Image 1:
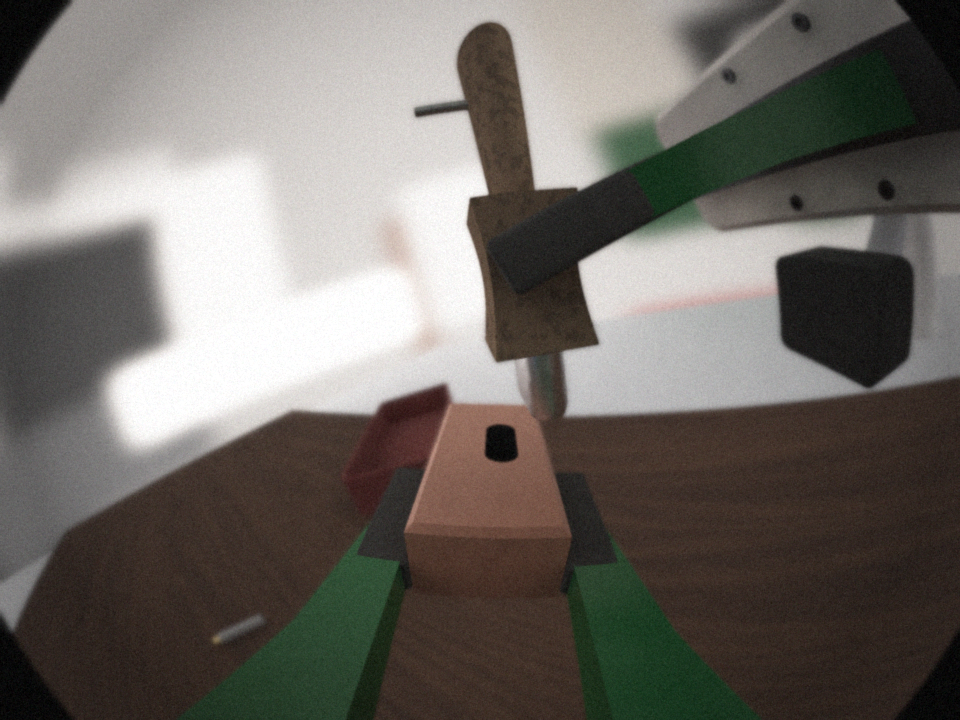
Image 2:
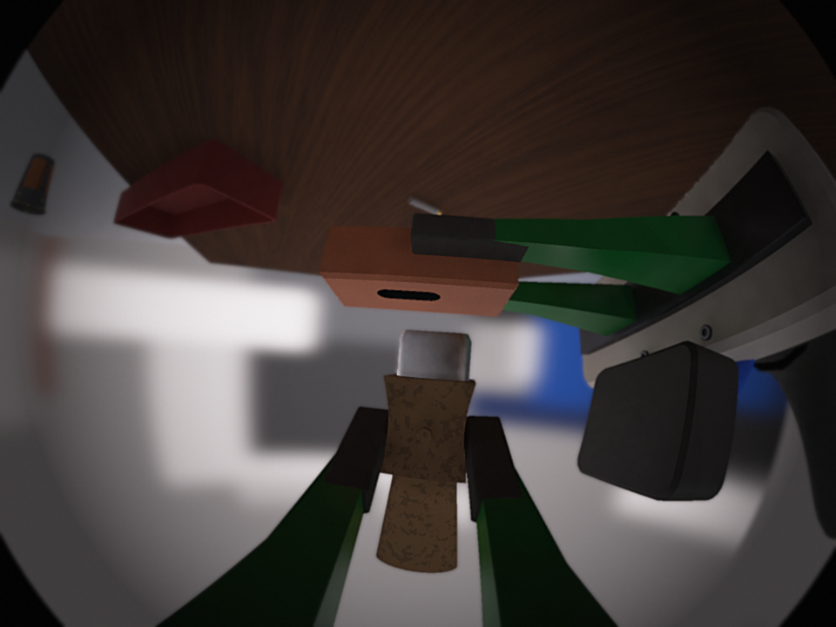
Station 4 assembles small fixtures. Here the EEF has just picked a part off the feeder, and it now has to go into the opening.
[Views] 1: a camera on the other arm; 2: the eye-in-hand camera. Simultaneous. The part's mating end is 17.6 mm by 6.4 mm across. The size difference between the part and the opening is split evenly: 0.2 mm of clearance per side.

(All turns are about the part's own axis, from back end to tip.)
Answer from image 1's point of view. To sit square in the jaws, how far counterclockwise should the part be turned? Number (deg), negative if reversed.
-6
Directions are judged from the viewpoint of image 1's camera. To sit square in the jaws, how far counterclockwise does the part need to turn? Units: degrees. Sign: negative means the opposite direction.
-6
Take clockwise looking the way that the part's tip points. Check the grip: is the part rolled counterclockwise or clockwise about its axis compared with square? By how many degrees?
6° counterclockwise
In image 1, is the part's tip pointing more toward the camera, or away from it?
Away
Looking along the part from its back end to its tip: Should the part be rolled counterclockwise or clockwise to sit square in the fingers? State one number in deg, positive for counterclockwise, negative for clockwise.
-6
